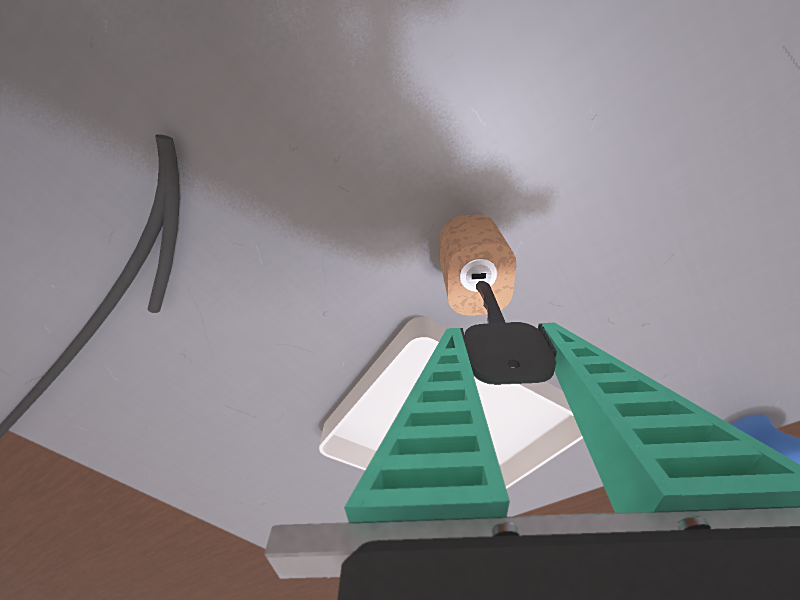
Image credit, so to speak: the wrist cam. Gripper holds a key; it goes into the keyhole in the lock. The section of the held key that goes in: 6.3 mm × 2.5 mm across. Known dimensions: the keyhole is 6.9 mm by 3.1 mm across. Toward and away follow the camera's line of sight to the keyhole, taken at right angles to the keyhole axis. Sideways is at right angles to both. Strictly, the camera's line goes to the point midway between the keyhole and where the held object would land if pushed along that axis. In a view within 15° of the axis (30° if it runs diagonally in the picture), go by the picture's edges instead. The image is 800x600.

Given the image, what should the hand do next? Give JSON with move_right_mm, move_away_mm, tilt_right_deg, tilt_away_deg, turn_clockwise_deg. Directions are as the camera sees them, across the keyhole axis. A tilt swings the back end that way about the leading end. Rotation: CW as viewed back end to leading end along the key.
{"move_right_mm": 0.2, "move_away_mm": -0.2, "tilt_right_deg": 0, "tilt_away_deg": 0, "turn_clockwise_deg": 0}
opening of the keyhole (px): (478, 276)
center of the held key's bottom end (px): (480, 283)
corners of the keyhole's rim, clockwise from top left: (471, 273), (486, 272), (485, 278), (471, 279)
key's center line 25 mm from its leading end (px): (492, 314)
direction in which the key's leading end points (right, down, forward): [0.00, -0.55, 0.84]
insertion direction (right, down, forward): [0.00, -0.55, 0.84]
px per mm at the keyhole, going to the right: 2.2
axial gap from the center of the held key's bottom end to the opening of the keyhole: 0.006 m
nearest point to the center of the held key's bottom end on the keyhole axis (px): (481, 282)
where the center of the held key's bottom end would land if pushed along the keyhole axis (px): (478, 276)
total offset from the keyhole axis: 0.000 m
